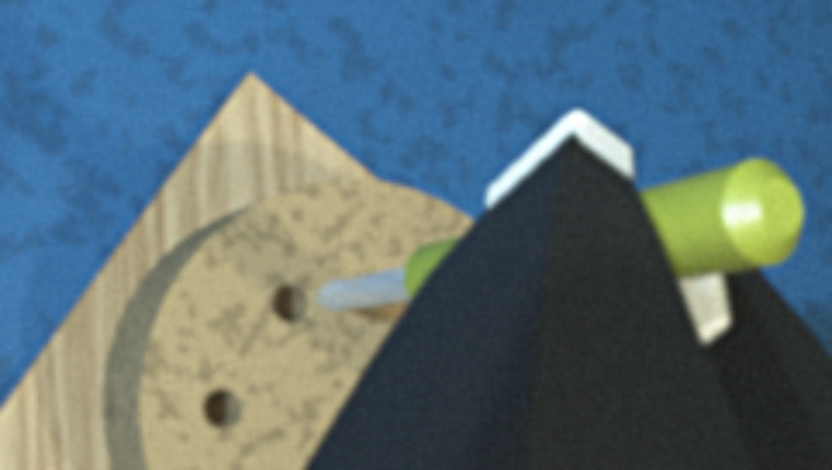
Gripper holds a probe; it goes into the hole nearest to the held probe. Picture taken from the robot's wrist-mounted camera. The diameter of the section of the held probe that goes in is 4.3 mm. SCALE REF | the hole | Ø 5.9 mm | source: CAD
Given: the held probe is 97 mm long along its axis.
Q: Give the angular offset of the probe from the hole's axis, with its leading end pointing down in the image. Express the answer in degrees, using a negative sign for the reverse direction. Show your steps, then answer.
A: Leading end at (316, 299)
50 mm back along its center line: (486, 269)
If it were straight, that would be at (483, 266)
The difference has a component of 3.7 px down in the image
At about 8.84 px/mm, that's 3.7 / 8.84 = 0.4 mm
Its back end leans asin(0.4 / 50) = 0° that way
Final answer: 0

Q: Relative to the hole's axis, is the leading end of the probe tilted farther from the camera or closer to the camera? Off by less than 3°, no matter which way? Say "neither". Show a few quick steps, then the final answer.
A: Leading end at (316, 299)
50 mm back along its center line: (486, 269)
If it were straight, that would be at (483, 266)
The difference has a component of 2.0 px farther from the camera
At about 7.66 px/mm, that's 2.0 / 7.66 = 0.3 mm
Its back end leans asin(0.3 / 50) = 0° that way
Final answer: neither

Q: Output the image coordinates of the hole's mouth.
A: (292, 303)

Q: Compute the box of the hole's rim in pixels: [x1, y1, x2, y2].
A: [275, 285, 310, 322]

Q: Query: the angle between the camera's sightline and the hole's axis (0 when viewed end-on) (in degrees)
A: 21°

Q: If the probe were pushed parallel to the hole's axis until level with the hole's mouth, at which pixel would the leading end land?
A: (295, 303)
